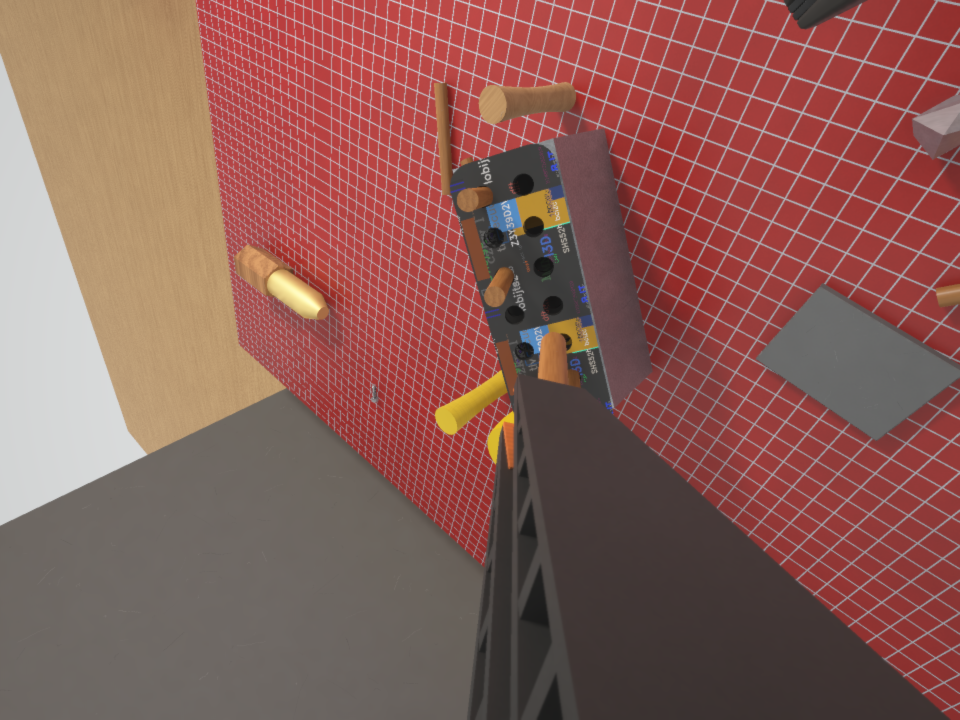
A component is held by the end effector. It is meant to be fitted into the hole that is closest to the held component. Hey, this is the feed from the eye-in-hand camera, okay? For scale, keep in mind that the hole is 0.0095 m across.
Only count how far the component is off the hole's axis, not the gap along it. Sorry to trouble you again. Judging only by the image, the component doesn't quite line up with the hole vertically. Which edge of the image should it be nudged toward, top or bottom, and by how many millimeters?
Bottom, 4.9 mm

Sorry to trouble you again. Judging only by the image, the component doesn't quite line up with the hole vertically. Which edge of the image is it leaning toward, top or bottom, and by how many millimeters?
Top, 4.9 mm

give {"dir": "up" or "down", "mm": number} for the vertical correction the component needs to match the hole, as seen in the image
{"dir": "down", "mm": 4.9}
